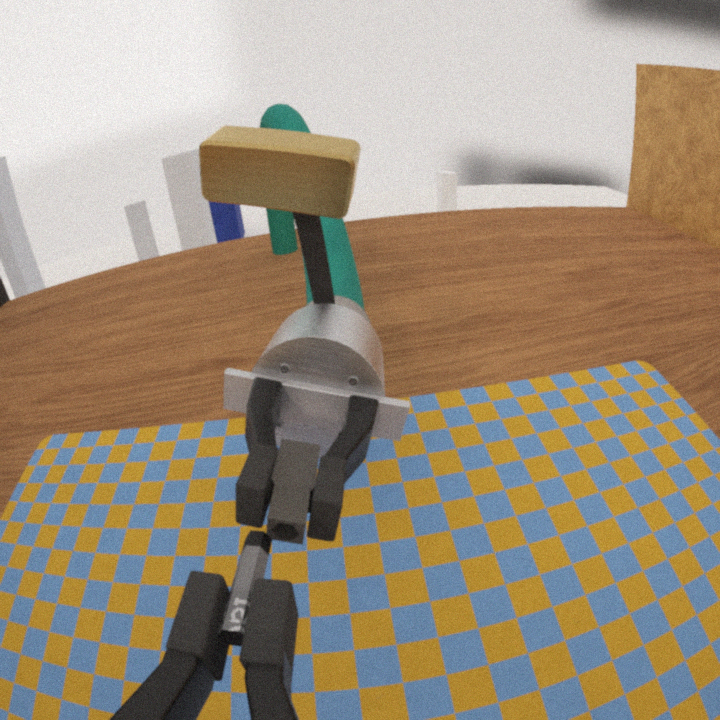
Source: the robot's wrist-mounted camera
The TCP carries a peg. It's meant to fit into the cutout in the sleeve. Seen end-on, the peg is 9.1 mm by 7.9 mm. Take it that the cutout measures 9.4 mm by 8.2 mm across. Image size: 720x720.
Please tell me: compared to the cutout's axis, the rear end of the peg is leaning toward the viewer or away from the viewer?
Toward
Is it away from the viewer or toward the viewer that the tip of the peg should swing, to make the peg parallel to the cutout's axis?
Toward
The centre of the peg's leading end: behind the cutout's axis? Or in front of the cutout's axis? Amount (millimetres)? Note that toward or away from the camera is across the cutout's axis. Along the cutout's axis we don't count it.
Behind, 3 mm
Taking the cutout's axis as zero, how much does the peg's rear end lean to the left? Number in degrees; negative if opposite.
1
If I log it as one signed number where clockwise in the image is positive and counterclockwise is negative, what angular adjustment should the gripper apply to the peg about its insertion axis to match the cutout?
10°
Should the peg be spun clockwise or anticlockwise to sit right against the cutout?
clockwise
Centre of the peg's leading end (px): (258, 539)
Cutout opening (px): (285, 531)
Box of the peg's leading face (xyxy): [246, 530, 271, 547]
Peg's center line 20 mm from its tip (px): (247, 584)
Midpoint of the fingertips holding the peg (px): (245, 594)
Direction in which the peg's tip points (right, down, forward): [-0.02, -0.32, 0.95]
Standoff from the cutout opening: 3 mm
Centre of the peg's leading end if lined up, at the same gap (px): (284, 538)
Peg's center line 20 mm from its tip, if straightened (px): (247, 587)
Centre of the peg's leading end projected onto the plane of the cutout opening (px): (260, 532)
